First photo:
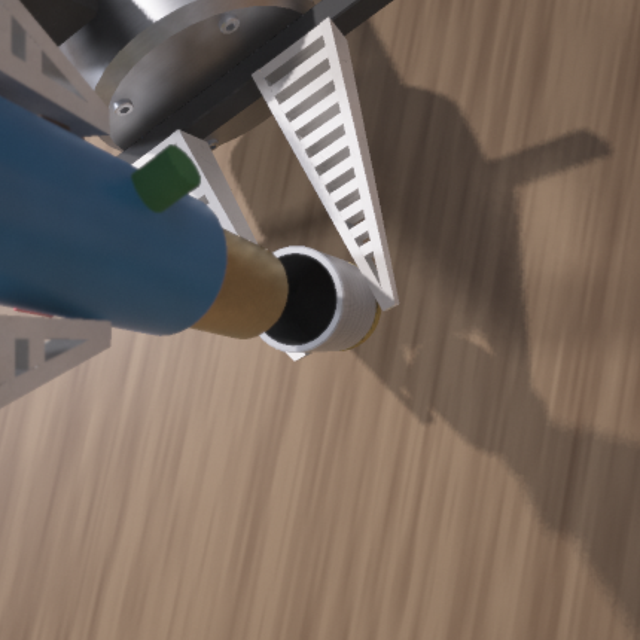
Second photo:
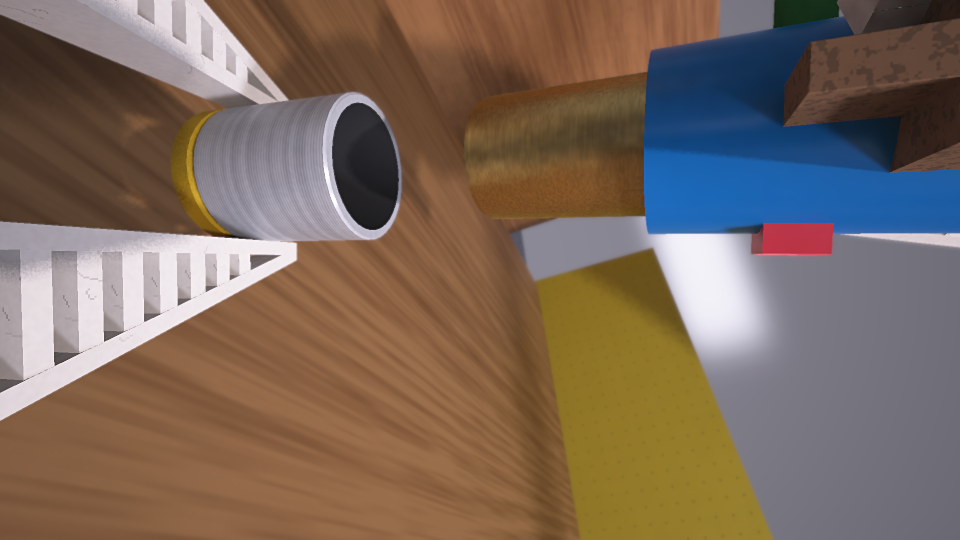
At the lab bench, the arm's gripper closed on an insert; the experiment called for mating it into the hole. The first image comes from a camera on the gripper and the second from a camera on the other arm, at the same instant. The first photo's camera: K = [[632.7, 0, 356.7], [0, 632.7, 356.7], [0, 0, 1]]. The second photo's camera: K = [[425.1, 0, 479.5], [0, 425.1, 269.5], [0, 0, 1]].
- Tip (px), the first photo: (248, 293)
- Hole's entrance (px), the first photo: (293, 299)
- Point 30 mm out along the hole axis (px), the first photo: (228, 289)
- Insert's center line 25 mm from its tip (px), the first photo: (164, 263)
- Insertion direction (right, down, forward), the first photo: [0.32, -0.02, 0.95]
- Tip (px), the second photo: (489, 160)
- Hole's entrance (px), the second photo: (370, 168)
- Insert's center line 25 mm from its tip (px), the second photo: (656, 146)
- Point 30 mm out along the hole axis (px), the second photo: (539, 156)
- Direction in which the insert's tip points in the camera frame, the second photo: [-0.90, -0.03, 0.43]
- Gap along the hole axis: 21.9 mm
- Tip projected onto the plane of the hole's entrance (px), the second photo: (370, 168)
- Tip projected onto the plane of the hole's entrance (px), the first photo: (293, 299)
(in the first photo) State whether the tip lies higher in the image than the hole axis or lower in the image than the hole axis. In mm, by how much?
0.1 mm lower
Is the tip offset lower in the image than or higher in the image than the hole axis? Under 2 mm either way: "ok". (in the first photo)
ok
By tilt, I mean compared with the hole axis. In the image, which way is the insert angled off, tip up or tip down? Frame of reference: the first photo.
Tip down
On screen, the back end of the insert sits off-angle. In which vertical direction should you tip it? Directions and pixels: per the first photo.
Down
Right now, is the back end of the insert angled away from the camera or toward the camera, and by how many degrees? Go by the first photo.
Away from the camera, 7 degrees
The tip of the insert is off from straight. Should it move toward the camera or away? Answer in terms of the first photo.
away
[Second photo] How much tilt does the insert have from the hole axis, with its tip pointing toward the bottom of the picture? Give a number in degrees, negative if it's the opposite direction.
1
